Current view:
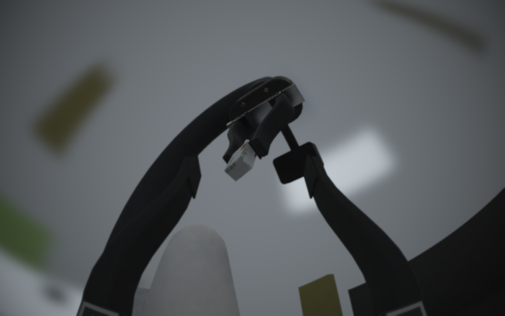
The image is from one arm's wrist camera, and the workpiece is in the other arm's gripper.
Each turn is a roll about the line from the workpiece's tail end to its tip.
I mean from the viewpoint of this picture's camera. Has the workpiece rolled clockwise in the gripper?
No
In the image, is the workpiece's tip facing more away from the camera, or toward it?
Toward
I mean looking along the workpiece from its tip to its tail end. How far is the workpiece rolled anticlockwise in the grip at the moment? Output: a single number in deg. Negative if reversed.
12
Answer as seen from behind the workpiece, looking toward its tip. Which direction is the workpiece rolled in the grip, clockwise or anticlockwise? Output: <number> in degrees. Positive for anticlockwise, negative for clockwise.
-12
